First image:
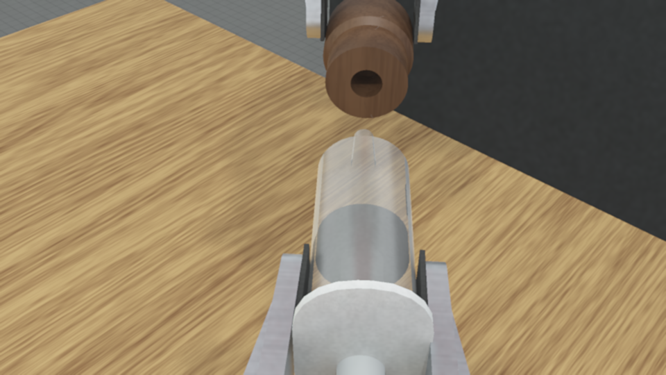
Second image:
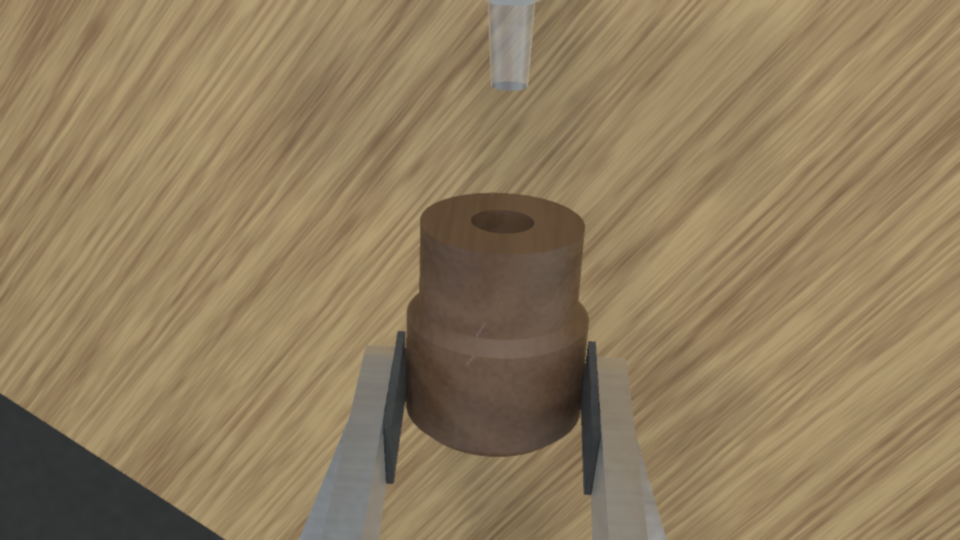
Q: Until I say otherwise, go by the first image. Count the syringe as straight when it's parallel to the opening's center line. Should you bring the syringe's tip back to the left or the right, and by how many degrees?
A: The right, 2°

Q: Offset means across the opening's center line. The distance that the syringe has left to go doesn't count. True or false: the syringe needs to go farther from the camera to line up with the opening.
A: False
